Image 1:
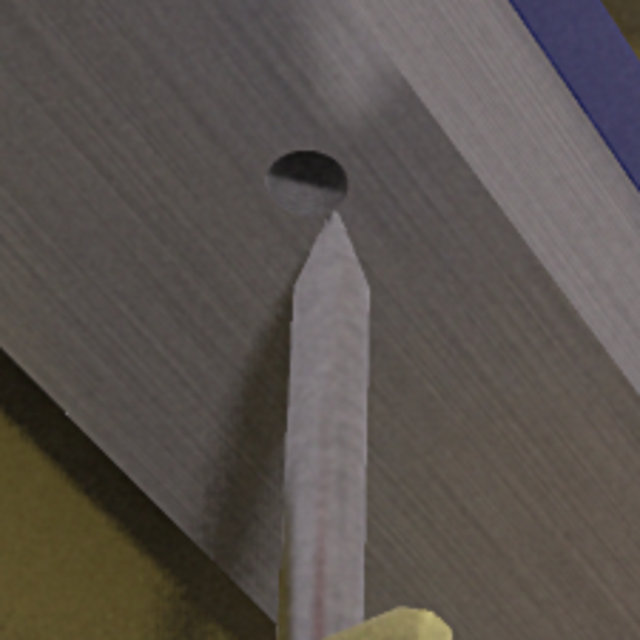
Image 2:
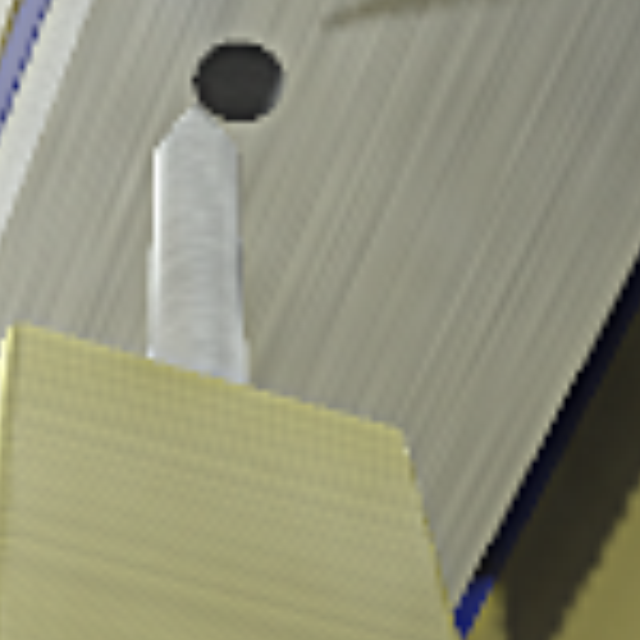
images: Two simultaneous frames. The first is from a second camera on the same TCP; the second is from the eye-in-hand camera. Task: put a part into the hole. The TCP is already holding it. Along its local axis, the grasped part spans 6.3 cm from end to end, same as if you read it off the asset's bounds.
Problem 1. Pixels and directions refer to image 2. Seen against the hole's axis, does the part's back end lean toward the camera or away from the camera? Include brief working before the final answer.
If it were straight, the part would be seen about 28° from end-on
It's seen about 24° from end-on
Its back end leans 28 - 24 = 4° toward the camera, so its leading end points away from the camera
Answer: Toward
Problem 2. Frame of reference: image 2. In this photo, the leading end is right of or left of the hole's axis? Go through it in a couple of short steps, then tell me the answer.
Leading end at [197, 109], hole at [239, 82]
Gap along the axis ≈ 4.6 mm
Pushed straight in, it lands at [199, 69]
Its miss has a component of 40.4 px left
Scale that way ≈ 18.79 px/mm
Offset = 40.4 / 18.79 = 2.2 mm
Answer: Left
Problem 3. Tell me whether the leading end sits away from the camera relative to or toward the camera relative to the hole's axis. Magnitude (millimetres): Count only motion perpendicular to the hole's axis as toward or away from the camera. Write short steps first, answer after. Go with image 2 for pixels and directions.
Image 2: leading end at [197, 109], hole at [239, 82]
Image 1: leading end at [334, 216], hole at [307, 183]
Let g be the gap along the axis, d the offset away from image 2's camera, and s the offset to the right in image 2
s ≈ -2.1 mm
In image 2 it looks 1.5 mm out along the axis: 0.46 g + 0.89 d + 0.01 s = 1.5
In image 1 it looks 1.7 mm out along the axis: 0.61 g - 0.43 d + 0.66 s = 1.7
Solving: g = 4.6 mm, d = -0.7 mm
Answer: Toward, 0.7 mm
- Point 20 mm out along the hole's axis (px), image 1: [283, 416]
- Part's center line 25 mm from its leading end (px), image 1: [322, 551]
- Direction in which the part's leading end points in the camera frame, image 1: [0.03, -0.76, 0.65]
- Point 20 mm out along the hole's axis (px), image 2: [234, 276]
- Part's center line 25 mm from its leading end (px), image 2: [196, 346]
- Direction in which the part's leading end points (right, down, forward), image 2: [-0.02, -0.41, 0.91]
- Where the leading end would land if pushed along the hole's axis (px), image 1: [338, 167]
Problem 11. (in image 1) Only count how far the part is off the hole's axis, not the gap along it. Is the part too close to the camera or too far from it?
Too close
